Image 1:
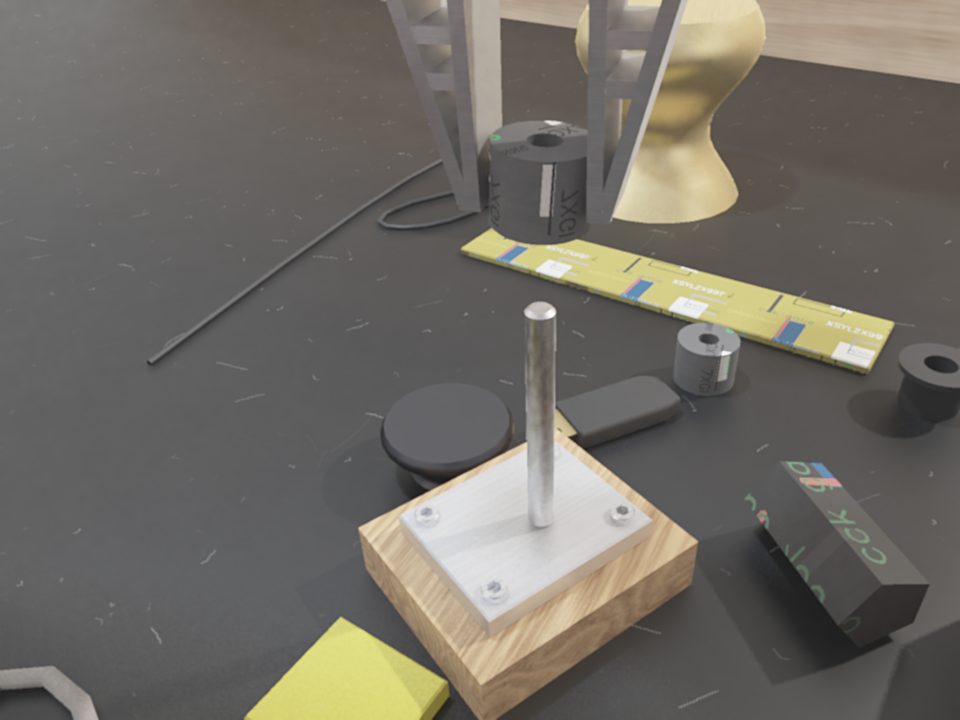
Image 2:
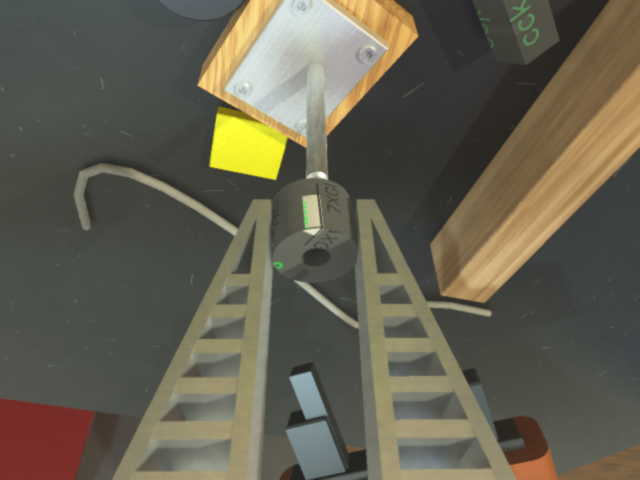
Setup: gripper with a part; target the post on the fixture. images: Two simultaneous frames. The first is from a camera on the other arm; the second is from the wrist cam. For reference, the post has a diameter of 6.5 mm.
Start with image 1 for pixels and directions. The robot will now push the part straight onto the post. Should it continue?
No. Tilt the part's rear end 4° left, pivoting on its leading end. Shift the part 6.6 mm closer to the camera. Then guide it straight on.
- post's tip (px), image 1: [539, 307]
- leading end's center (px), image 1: [539, 221]
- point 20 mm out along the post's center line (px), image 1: [539, 220]
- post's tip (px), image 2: [317, 182]
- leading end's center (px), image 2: [311, 206]
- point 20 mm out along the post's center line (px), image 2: [317, 232]
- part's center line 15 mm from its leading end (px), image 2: [315, 250]
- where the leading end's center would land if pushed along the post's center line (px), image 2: [311, 165]
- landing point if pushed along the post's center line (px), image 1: [539, 292]
